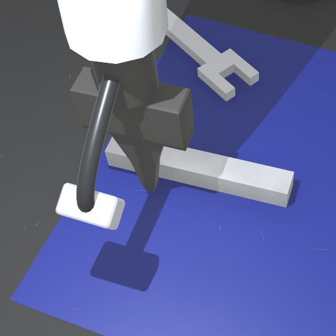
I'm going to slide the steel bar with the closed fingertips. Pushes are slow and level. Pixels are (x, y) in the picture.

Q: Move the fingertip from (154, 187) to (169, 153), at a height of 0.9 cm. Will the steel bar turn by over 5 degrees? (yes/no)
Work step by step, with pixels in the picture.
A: In the picture, it goes mostly up.
The center of mass is at (198, 168).
The push's line passes left of the center of mass.
Pushing up, left of the center of mass, turns it clockwise.
Answer: yes
